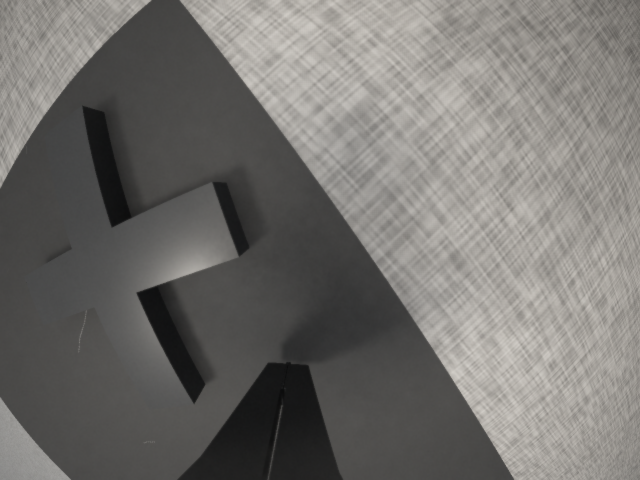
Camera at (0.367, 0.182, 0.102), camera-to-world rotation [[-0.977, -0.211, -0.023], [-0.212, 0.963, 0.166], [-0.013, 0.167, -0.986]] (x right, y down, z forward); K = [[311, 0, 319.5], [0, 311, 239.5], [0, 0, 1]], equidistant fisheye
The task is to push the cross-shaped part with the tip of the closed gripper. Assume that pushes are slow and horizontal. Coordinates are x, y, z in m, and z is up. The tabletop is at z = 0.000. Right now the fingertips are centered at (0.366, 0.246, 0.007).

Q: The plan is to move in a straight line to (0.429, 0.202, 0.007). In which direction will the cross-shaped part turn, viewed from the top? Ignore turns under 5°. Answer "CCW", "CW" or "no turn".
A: CCW
